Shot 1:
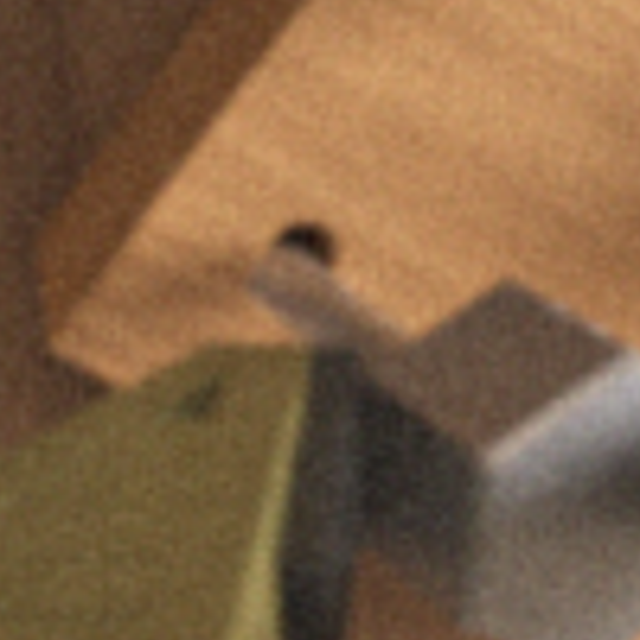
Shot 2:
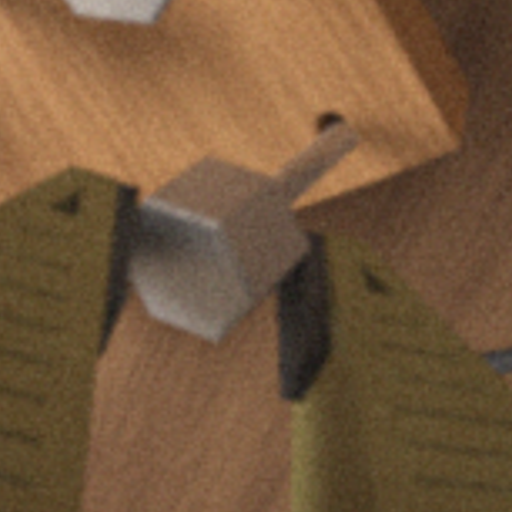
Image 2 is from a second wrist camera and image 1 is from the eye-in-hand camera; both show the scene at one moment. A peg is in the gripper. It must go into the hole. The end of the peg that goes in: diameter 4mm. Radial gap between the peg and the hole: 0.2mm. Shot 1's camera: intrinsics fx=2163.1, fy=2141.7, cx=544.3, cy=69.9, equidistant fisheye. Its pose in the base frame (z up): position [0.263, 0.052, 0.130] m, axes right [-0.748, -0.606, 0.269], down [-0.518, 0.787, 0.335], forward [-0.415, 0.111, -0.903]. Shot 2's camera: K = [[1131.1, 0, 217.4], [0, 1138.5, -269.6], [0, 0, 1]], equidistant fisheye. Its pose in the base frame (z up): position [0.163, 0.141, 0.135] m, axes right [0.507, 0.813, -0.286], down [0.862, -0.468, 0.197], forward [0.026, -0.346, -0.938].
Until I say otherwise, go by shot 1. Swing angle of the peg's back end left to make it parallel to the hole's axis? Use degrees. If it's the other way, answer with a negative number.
17
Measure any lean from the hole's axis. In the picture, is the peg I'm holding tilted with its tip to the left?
Yes
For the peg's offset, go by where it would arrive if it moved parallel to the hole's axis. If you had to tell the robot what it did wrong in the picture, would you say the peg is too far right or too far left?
I'd say it's too far left.
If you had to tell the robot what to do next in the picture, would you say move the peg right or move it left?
I'd say move it right.
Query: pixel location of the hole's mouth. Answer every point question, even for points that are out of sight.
[304, 254]
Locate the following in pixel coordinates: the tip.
[278, 279]
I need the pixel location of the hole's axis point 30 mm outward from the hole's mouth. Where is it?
[413, 514]
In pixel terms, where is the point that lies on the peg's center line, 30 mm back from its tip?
[560, 488]
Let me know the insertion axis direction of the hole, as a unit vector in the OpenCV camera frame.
[-0.27, -0.33, 0.90]
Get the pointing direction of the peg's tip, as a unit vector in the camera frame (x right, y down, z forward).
[-0.54, -0.25, 0.80]
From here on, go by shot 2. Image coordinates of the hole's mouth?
[331, 126]
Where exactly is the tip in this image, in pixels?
[343, 137]
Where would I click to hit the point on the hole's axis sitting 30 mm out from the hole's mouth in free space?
[271, 272]
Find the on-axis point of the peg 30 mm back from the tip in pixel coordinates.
[205, 253]
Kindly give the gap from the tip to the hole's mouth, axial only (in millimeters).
2.0 mm
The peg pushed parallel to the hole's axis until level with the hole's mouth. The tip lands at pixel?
[346, 129]
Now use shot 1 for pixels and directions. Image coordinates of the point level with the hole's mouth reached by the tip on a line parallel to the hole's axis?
[273, 265]
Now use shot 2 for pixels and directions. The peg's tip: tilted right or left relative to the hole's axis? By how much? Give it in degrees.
Right, 17 degrees
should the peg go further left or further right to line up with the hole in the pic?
further left
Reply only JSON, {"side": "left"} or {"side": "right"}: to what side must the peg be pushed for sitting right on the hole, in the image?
{"side": "left"}
